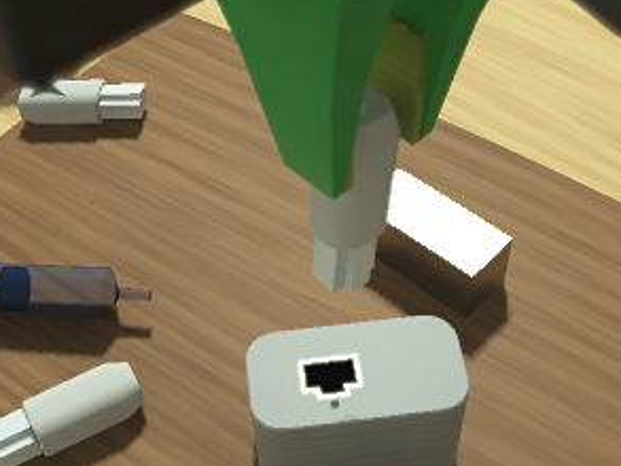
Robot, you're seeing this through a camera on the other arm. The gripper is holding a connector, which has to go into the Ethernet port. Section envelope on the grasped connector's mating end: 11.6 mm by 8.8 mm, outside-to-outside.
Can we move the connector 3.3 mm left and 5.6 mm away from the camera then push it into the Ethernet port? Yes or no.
No. That move goes the wrong way. Tilt the connector's top 4 deg left, pivoting on its leading end. Twist it 33 deg clockwise, as seen from its top. Shift the connector 3.3 mm left and 5.6 mm toward the camera. Then push it straight in.
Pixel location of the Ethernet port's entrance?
(330, 373)
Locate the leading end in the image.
(343, 271)
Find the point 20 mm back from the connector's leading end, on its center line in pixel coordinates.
(349, 206)
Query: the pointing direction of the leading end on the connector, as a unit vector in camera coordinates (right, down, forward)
[-0.07, 0.59, 0.81]
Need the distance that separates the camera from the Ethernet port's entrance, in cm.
22.5 cm
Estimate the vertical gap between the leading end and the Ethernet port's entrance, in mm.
30.3 mm
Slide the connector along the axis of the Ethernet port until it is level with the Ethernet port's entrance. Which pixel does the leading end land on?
(343, 354)
